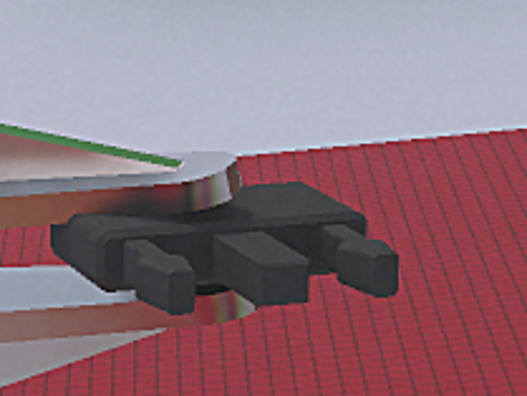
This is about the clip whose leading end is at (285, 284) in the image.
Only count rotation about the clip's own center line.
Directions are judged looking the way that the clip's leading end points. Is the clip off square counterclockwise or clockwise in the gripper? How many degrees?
13° counterclockwise
